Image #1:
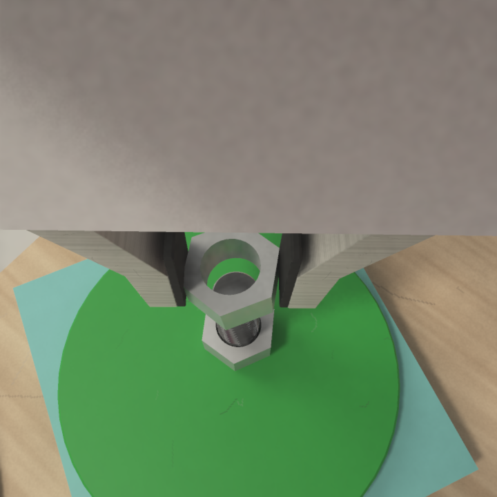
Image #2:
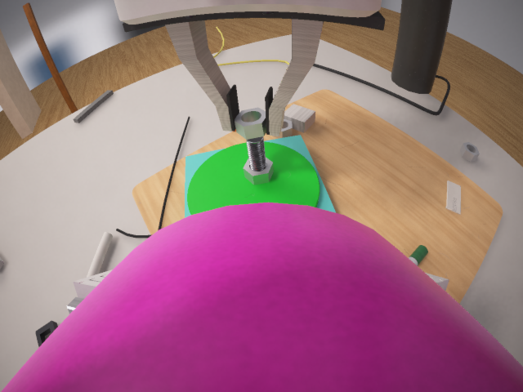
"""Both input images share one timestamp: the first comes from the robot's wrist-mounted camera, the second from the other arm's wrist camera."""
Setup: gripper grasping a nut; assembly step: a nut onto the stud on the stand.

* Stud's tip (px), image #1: [235, 293]
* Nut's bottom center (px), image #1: [235, 283]
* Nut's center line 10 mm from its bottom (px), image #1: [230, 266]
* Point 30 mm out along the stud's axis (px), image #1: [231, 240]
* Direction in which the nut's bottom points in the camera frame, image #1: [0.08, 0.42, 0.90]
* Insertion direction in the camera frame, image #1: [0.01, 0.41, 0.91]
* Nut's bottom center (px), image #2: [253, 129]
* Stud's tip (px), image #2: [254, 137]
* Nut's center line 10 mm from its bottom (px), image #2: [251, 116]
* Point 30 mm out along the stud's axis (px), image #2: [249, 97]
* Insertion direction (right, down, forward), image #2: [0.09, 0.63, 0.77]
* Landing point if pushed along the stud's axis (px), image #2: [254, 136]
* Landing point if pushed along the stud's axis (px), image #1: [235, 292]
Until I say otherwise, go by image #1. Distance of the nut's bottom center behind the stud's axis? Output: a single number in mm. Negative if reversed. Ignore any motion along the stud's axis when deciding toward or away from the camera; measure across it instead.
0.3
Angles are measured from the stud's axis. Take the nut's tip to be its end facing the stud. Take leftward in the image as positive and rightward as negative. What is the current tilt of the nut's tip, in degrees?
-4°
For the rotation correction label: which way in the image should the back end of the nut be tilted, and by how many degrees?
Right, 4°
